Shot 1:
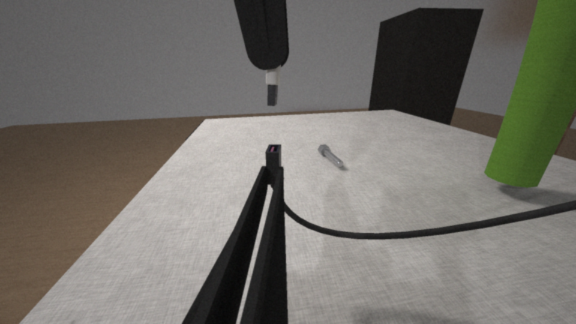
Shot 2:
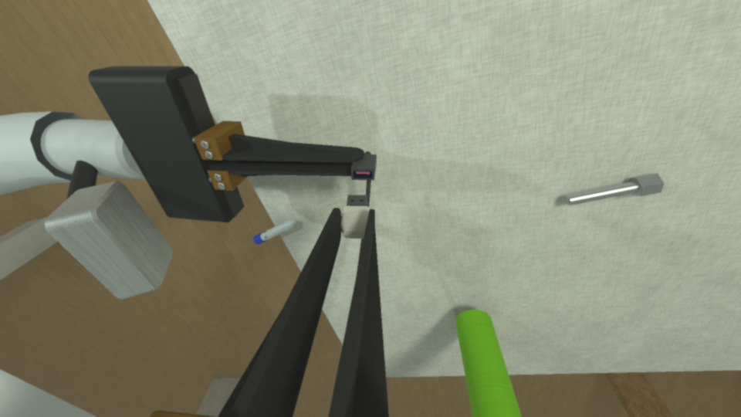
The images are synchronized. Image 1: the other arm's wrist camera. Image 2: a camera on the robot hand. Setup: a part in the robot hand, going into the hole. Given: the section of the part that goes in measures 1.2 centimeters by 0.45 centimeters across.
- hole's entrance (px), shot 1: (273, 148)
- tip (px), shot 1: (272, 105)
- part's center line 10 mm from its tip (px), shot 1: (272, 88)
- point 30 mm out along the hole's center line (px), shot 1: (272, 103)
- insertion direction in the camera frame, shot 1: [0.01, 0.92, 0.40]
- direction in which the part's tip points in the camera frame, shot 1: [-0.06, 0.94, 0.34]
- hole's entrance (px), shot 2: (362, 174)
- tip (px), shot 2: (357, 197)
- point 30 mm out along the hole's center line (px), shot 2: (357, 198)
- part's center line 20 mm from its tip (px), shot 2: (356, 219)
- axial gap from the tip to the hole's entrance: 28.8 mm
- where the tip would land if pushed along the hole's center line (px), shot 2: (362, 174)
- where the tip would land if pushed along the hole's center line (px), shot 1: (273, 148)
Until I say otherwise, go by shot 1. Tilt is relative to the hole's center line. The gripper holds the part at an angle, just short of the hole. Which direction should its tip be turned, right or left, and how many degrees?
Right, 4 degrees
